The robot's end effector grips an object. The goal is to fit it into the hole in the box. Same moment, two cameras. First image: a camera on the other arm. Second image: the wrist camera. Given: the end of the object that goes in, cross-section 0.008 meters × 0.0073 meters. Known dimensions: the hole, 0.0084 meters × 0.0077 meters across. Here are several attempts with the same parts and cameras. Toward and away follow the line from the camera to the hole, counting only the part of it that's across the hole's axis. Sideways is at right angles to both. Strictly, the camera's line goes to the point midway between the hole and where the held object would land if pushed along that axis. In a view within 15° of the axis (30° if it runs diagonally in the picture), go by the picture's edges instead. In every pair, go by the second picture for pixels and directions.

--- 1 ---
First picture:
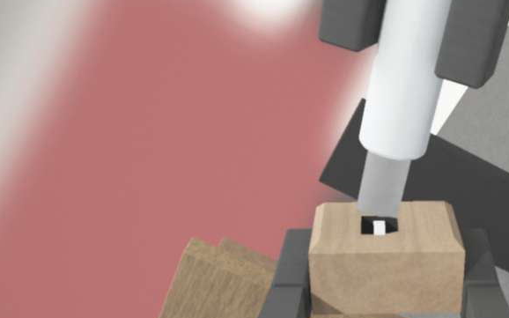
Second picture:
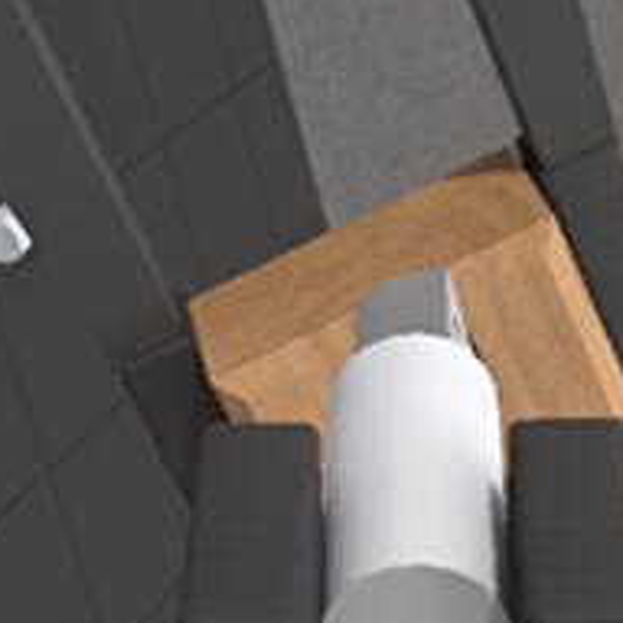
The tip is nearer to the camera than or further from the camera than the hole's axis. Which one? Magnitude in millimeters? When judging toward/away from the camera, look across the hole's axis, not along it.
12.0 mm nearer
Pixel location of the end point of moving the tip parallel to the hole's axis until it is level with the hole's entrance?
[384, 261]
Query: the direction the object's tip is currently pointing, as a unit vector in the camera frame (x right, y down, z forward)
[0.03, -0.49, 0.87]

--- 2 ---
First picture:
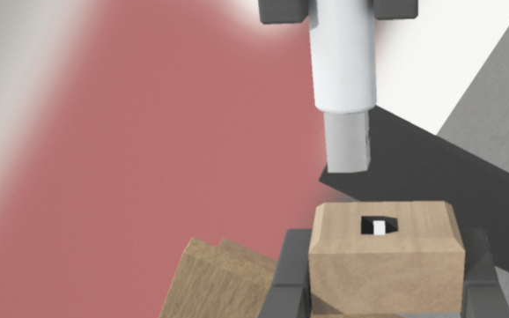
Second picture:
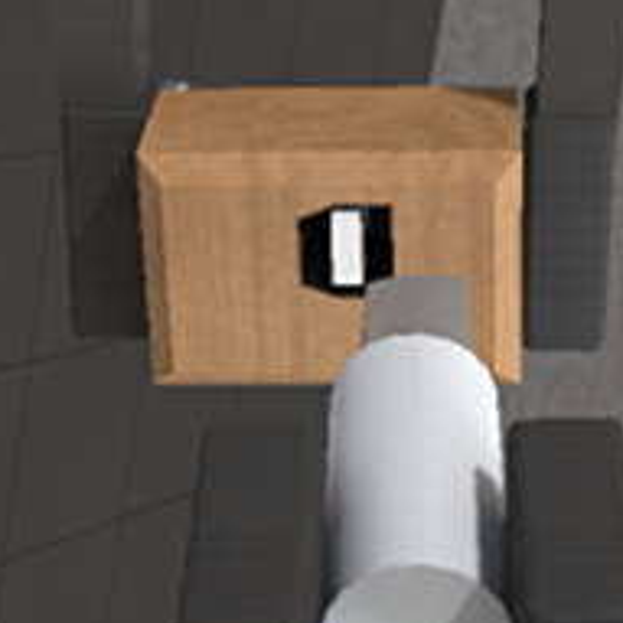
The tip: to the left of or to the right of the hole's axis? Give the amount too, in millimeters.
5.6 mm right
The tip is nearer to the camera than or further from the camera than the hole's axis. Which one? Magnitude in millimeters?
1.0 mm nearer
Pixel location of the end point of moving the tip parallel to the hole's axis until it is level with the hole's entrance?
[416, 246]
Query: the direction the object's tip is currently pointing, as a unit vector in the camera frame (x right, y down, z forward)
[0.03, -0.49, 0.87]
